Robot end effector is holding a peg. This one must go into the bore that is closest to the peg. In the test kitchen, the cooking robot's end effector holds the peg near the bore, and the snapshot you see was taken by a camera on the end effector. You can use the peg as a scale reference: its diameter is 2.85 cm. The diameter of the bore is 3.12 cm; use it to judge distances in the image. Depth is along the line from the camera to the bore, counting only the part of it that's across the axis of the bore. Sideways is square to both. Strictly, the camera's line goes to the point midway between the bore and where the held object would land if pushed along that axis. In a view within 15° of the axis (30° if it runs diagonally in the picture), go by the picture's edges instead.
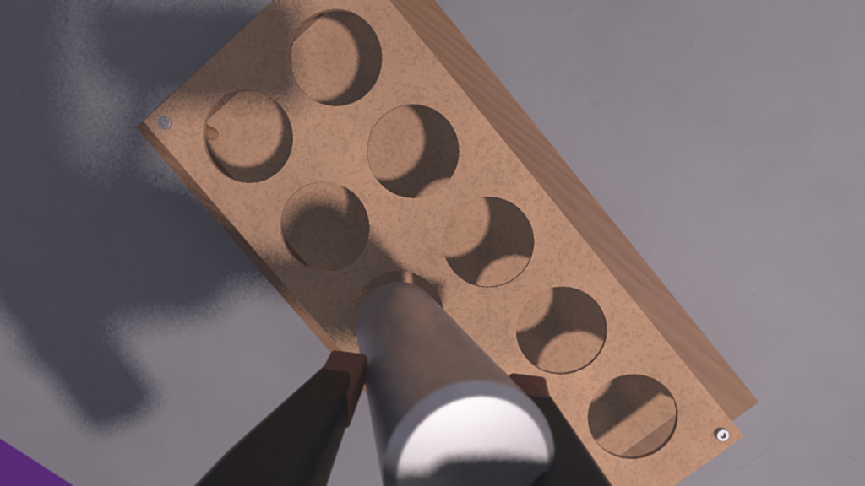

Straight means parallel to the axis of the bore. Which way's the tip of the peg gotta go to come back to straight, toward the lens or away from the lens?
Toward

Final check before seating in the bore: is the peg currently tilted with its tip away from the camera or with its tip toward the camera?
It is tilted with its tip 6° away from the camera.

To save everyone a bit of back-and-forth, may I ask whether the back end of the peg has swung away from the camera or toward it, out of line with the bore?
Toward

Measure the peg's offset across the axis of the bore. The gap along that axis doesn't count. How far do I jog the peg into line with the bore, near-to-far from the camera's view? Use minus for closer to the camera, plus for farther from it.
-1.3 mm

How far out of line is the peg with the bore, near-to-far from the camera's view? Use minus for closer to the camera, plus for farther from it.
+1.3 mm

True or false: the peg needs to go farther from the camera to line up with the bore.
False

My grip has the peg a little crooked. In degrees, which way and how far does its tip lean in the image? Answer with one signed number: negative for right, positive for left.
13°

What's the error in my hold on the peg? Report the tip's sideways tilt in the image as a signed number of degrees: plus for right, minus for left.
-13°
